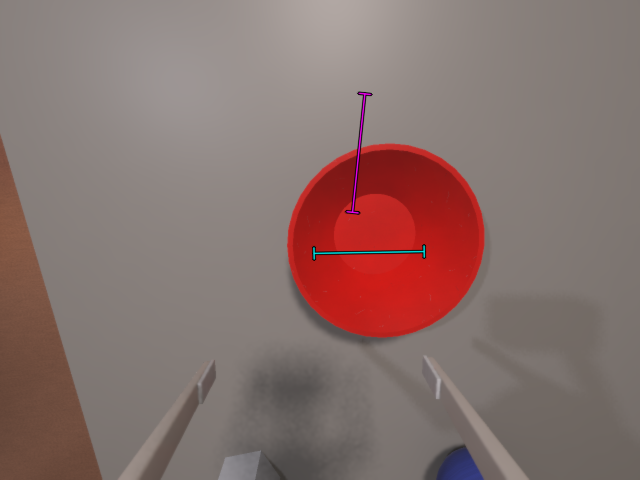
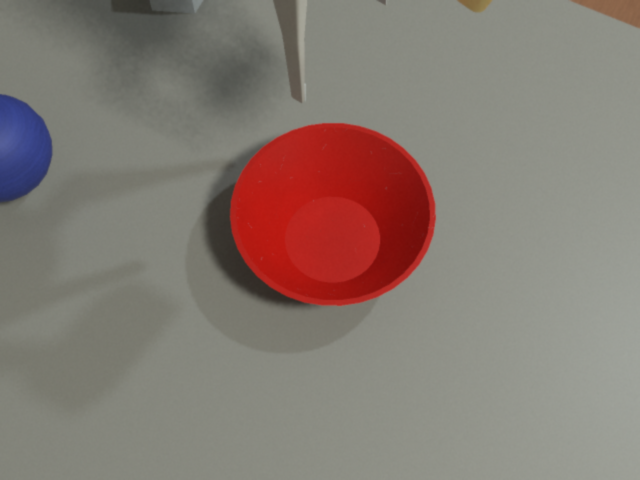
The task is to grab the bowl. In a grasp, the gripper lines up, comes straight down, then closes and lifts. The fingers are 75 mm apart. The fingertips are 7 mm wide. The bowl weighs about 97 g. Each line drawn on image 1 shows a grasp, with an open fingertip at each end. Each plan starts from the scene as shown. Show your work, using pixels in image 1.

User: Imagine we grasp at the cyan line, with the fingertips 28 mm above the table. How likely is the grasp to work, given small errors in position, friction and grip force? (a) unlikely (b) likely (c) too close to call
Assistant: Open fingertips: [314, 253] and [424, 251]
Way in: a finger hits the bowl at [309, 258].
Answer: a

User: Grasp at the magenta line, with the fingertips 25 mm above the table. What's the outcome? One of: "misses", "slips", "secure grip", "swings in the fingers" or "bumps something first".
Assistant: Open fingertips: [352, 212] and [364, 93]
Way in: clear.
The fingers overlap it by 19 mm from their tips.
Width at the pads: 19 mm
Once gripped, the pads press on it about 30° from head-on.
Weight: about 97 g
Center of mass: [378, 238], 54 mm horizontally from the middle of where it's gripped
That's more twist than the pads can resist.
Answer: swings in the fingers
